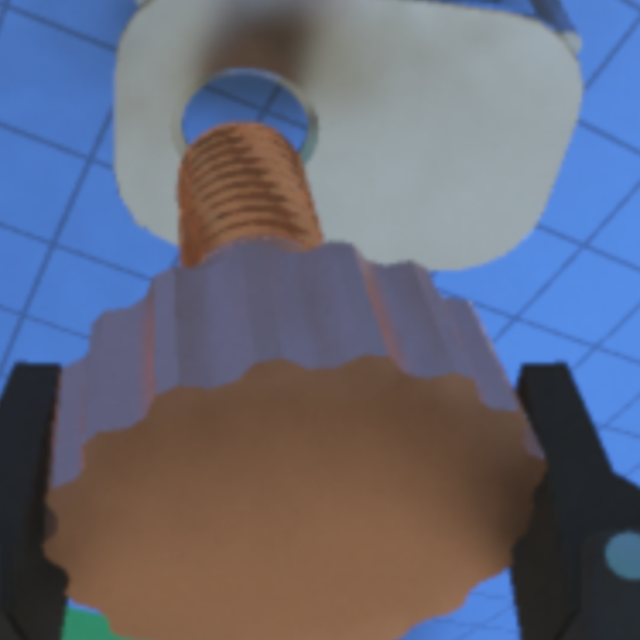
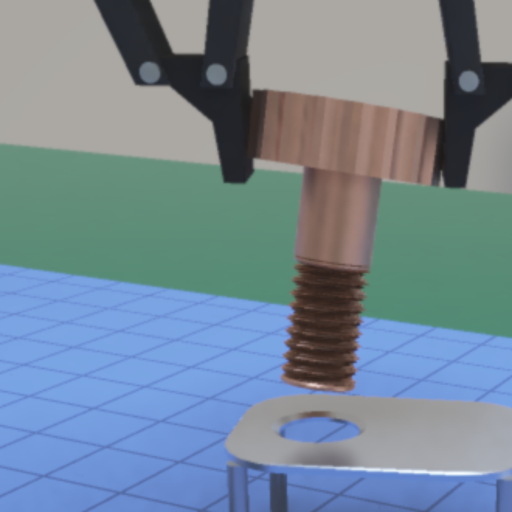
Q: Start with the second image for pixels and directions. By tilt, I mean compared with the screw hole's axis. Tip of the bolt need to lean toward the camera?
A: No
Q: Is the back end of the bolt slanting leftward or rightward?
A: It slants rightward.
